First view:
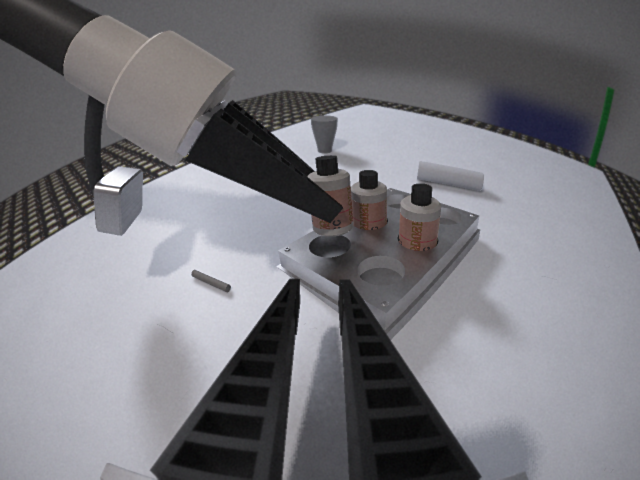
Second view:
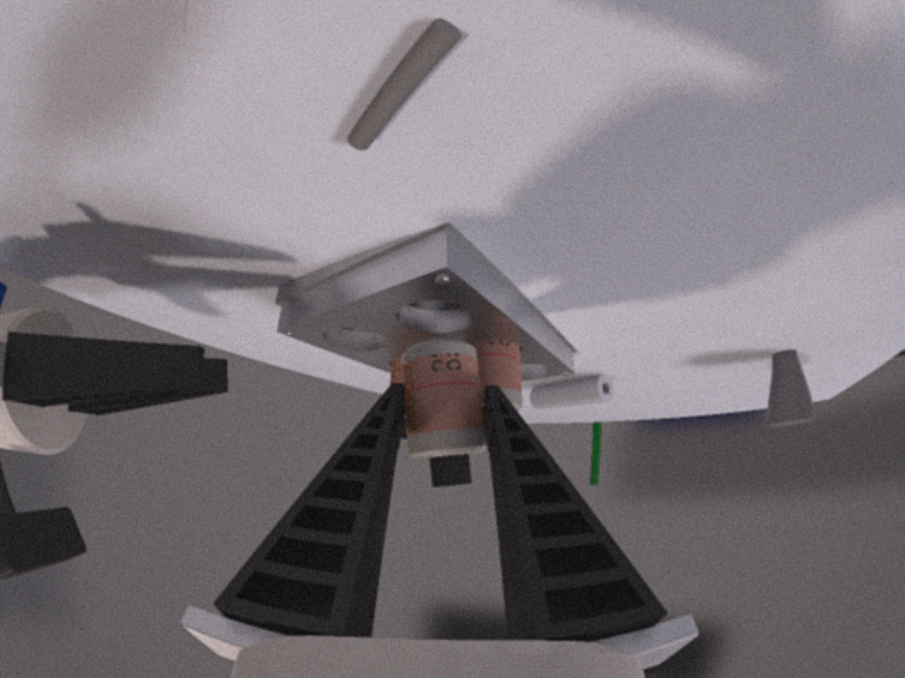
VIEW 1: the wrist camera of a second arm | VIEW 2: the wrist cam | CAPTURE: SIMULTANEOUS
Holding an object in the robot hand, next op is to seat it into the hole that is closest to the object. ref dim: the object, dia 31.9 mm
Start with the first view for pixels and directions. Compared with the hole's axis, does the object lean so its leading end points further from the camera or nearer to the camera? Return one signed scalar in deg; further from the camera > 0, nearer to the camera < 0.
-7
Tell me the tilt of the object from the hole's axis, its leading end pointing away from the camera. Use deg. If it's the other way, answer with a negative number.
-7
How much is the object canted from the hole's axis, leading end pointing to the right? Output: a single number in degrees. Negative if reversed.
1
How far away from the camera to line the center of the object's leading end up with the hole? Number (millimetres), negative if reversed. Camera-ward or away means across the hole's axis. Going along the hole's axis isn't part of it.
-2.1
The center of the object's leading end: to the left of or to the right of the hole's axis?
right
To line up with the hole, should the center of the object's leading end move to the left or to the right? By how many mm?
3.9 mm left
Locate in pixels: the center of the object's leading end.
(333, 228)
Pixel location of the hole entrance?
(329, 245)
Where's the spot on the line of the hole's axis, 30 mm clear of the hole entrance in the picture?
(326, 211)
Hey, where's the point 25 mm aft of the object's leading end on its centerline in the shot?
(330, 198)
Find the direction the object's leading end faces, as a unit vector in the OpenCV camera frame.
[0.11, 0.90, 0.43]
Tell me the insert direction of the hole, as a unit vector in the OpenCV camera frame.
[0.09, 0.84, 0.53]
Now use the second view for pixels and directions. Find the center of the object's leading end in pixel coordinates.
(438, 350)
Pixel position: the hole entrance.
(435, 318)
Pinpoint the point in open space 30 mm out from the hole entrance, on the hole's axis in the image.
(433, 385)
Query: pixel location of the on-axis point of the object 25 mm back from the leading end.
(444, 407)
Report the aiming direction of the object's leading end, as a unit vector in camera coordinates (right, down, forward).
[-0.10, -0.93, 0.36]
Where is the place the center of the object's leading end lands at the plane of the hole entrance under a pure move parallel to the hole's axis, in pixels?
(438, 322)
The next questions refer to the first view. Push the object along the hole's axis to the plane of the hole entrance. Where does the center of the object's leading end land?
(334, 243)
